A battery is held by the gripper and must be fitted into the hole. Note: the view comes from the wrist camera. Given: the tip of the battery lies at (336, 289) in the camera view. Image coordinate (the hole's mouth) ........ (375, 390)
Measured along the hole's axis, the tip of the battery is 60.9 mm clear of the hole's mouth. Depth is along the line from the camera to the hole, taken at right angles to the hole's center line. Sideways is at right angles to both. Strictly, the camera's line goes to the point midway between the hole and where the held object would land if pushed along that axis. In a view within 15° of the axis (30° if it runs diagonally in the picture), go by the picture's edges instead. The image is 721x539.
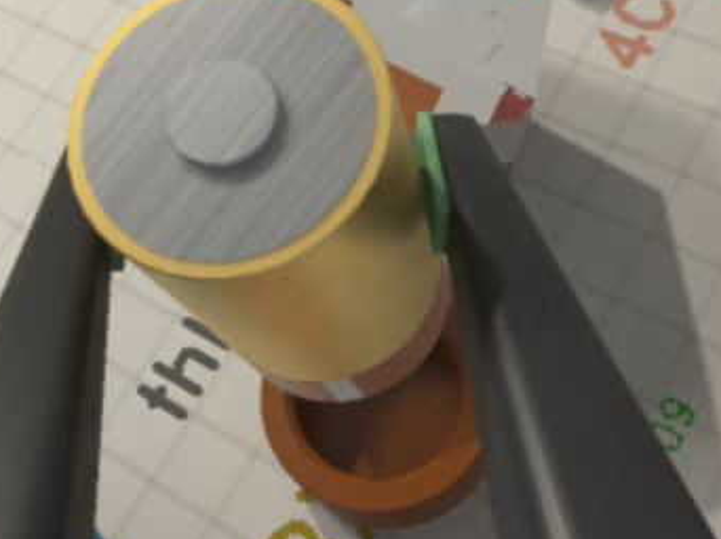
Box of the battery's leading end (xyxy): [228, 184, 450, 402]
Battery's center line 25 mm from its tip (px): (301, 234)
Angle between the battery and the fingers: 68 degrees
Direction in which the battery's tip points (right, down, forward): [0.23, 0.36, 0.90]
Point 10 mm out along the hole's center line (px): (368, 376)
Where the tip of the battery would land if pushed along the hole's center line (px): (388, 398)
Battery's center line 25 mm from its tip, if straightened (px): (304, 220)
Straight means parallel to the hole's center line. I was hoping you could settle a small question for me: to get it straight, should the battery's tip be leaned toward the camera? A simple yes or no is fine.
Yes
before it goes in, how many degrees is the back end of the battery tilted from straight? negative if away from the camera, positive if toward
+4°
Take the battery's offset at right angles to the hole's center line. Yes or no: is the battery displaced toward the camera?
Yes
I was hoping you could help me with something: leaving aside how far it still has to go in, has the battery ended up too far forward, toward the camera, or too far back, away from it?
forward
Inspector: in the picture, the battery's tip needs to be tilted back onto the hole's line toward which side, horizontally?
Left
